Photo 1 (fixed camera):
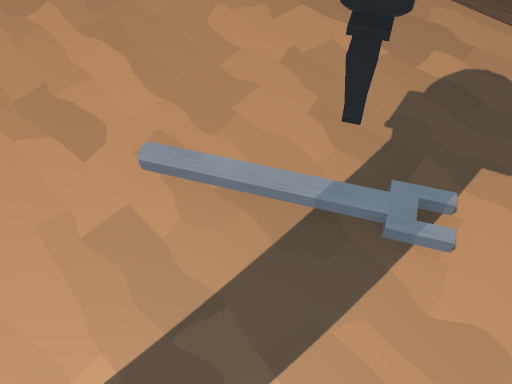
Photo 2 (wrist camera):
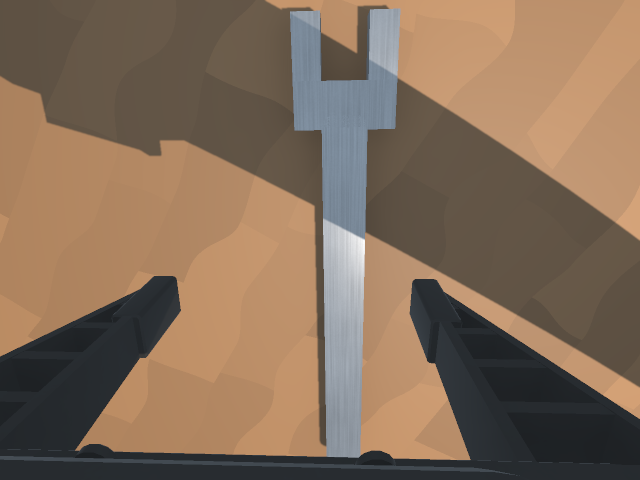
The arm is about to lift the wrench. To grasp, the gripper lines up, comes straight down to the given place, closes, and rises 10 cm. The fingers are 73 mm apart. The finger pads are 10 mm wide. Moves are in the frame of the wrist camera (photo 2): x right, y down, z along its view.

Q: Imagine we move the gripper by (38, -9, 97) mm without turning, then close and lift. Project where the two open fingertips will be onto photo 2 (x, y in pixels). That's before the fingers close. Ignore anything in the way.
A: (308, 254) and (437, 255)

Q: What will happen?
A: The fingers miss it, and close on air.
